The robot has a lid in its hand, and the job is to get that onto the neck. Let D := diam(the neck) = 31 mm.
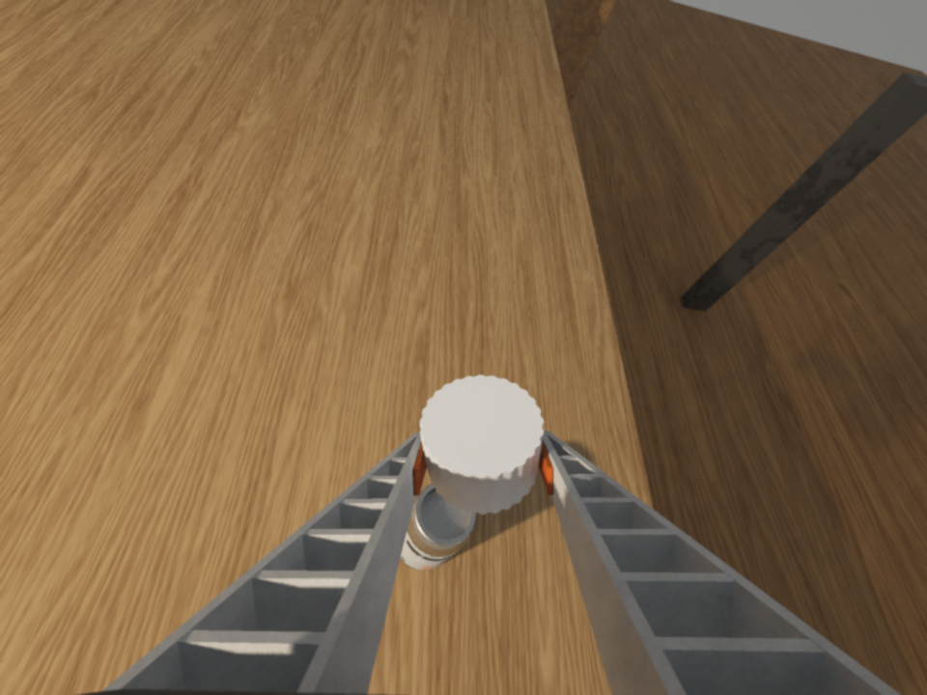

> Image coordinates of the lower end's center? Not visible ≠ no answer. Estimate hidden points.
[482, 460]
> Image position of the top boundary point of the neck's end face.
[446, 481]
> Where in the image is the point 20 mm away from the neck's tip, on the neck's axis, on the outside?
[454, 501]
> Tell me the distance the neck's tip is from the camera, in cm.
22.7 cm
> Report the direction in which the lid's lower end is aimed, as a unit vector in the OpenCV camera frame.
[0.06, 0.71, 0.70]
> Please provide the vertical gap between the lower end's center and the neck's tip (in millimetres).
82.4 mm
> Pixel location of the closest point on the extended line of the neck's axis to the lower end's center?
[492, 455]
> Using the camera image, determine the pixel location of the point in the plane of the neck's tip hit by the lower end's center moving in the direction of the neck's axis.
[439, 515]
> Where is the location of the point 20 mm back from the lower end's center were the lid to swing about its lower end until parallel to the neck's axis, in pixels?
[499, 438]
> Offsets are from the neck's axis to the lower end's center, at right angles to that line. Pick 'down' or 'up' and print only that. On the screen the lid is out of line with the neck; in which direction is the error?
down
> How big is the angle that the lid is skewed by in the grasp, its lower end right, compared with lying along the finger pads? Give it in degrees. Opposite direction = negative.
0
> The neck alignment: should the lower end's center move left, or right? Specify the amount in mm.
right, 3.6 mm
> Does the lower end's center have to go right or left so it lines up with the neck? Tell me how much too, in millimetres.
right, 3.6 mm
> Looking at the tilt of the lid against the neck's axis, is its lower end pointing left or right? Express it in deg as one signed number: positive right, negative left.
15
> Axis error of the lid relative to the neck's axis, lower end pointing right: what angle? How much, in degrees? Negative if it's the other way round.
15
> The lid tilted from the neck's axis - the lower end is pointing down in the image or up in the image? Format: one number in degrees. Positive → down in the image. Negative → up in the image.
12
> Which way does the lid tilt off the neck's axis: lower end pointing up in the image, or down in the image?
down
